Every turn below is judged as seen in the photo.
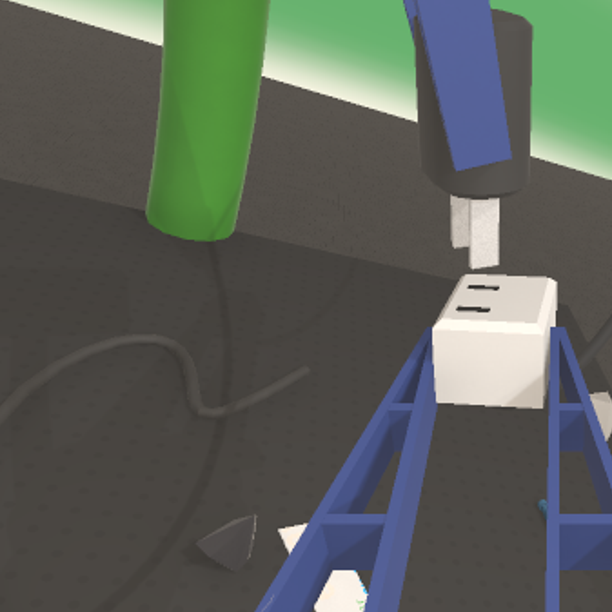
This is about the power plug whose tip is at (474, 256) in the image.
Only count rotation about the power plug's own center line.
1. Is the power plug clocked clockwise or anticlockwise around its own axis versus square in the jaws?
anticlockwise

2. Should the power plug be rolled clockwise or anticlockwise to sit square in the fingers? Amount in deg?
10° clockwise
